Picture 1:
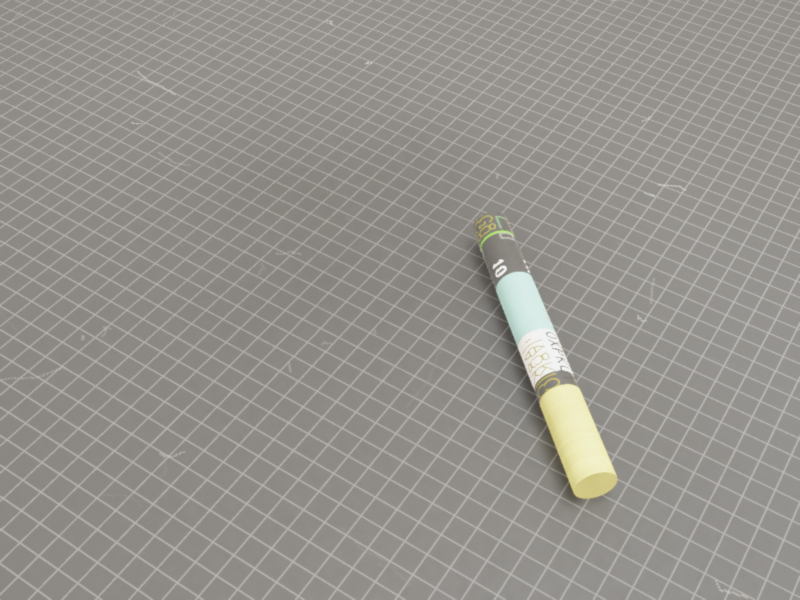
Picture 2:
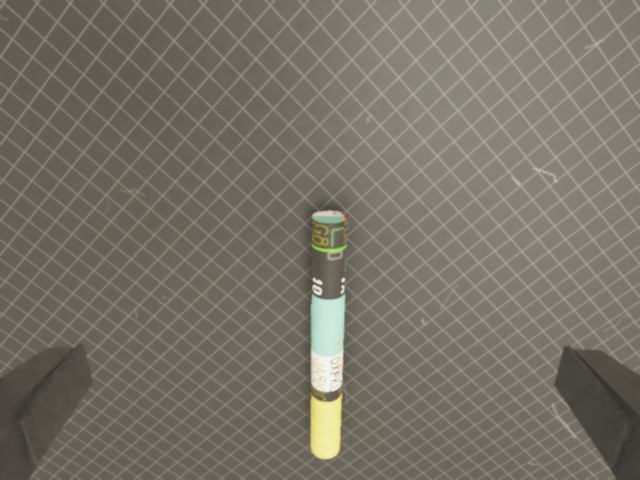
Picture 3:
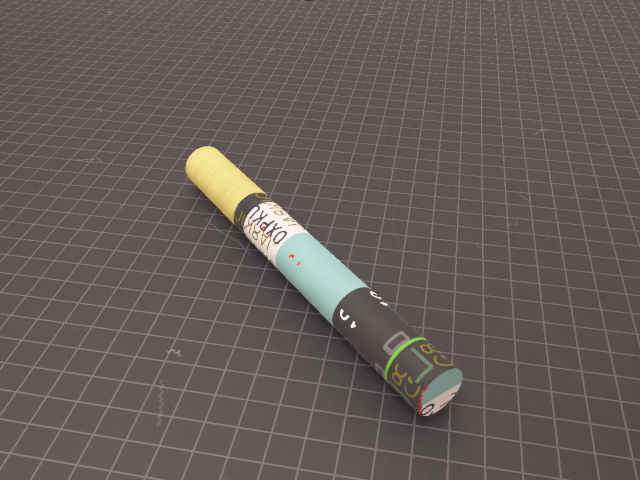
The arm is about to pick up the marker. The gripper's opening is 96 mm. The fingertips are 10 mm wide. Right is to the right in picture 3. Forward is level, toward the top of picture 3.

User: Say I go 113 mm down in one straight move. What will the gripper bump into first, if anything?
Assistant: Nothing
